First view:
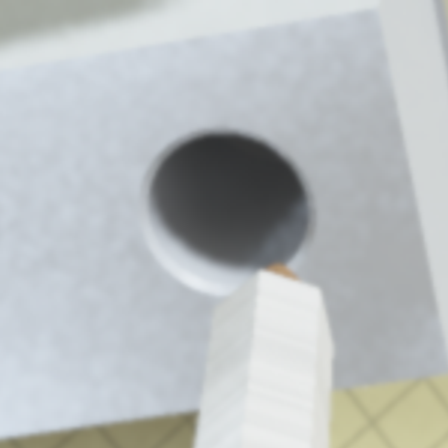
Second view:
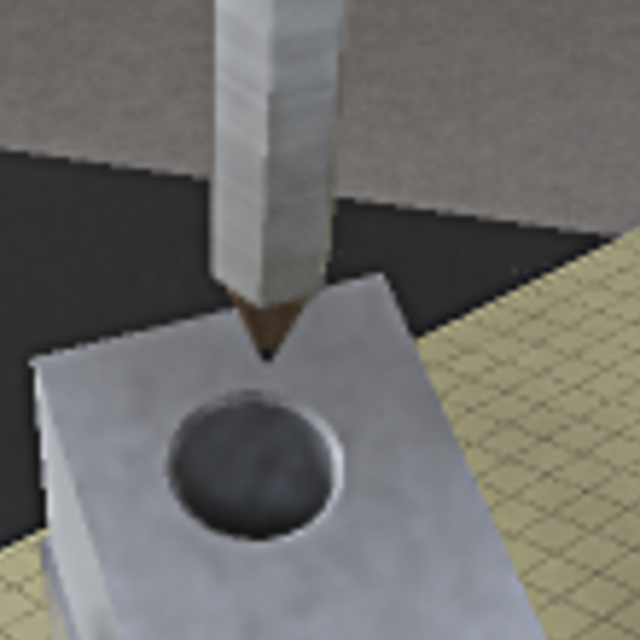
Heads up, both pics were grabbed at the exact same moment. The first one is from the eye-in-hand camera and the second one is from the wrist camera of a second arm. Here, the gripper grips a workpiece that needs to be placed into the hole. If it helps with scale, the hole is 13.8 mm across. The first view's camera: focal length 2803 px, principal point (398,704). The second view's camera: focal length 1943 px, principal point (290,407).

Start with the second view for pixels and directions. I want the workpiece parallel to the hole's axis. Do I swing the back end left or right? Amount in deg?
1° right

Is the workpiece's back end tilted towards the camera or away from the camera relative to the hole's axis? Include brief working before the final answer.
Leading end at (266,358)
30 mm back along its center line: (280,93)
If it were straight, that would be at (286,119)
The difference has a component of 26.9 px away from the camera
At about 10.66 px/mm, that's 26.9 / 10.66 = 2.5 mm
Its back end leans asin(2.5 / 30) = 5° that way, so its leading end points towards the camera
Answer: Away

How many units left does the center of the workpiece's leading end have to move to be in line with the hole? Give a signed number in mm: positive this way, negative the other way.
0.2

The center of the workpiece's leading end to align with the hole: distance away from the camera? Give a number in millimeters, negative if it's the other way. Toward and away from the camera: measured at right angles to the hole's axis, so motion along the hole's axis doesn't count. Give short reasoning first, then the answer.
The second view: leading end at (266,358), hole at (255,465)
The first view: leading end at (279,267), hole at (227,213)
Let g be the gap along the axis, d the offset away from the second view's camera, and s the offset to the right in the second view
s ≈ 0.2 mm
In the second view it looks 9.0 mm out along the axis: 0.52 g + 0.86 d = 9.0
In the first view it looks 5.5 mm across the axis (right is positive): 0.99 d + 0.16 s = 5.5
Solving: g = 8.2 mm, d = 5.5 mm
Answer: -5.5

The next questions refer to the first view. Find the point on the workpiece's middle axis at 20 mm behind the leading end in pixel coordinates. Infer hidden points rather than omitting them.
(269,369)

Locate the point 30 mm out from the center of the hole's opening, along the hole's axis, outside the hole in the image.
(172,362)

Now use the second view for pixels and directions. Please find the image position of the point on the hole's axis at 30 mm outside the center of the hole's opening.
(273,252)

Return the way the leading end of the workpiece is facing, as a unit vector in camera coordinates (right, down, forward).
[-0.04, 0.61, 0.79]

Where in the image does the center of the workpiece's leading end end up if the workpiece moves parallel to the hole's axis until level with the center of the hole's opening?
(262,410)

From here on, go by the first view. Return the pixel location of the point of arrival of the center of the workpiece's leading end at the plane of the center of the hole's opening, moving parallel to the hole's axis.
(291,229)

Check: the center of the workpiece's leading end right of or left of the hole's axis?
Right
